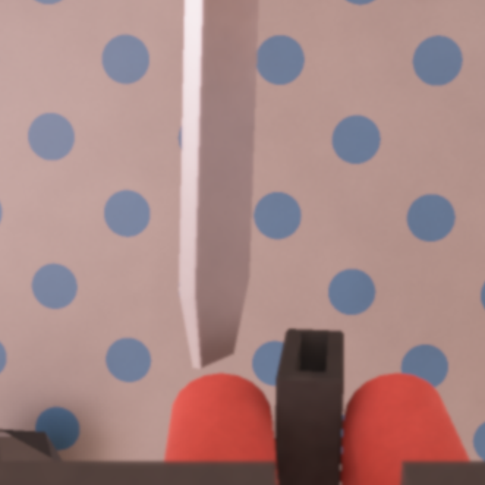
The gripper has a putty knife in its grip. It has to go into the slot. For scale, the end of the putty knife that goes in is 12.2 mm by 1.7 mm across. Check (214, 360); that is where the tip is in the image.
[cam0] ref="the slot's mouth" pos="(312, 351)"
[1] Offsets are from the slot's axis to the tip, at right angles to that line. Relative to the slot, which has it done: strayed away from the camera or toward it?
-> toward
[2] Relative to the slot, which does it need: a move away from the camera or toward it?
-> away
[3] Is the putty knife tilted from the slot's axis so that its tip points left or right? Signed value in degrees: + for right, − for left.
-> -1
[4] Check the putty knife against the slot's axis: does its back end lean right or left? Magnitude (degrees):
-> right, 1 degree
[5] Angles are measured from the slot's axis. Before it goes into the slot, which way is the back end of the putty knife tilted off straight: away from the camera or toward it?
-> The back end is tilted 6° away from the camera.
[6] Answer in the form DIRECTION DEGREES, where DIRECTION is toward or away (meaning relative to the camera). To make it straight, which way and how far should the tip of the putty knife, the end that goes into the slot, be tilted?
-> away 6
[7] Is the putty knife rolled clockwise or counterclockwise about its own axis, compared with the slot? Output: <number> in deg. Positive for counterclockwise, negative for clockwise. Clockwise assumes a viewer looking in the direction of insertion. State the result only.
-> -20
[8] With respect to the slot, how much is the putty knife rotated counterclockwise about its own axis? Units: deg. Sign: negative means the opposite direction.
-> -20
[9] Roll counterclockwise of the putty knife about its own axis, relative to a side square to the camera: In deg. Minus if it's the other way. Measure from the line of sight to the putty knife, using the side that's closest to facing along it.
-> -27
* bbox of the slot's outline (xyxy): [295, 332, 328, 372]
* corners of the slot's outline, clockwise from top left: (300, 332), (328, 333), (326, 372), (295, 371)
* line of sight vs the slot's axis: 71 degrees
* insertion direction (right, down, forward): [-0.01, 0.97, 0.24]
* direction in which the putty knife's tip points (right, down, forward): [-0.03, 0.99, 0.15]
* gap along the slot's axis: 3 mm
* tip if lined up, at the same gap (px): (313, 329)
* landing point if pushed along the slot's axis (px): (214, 384)
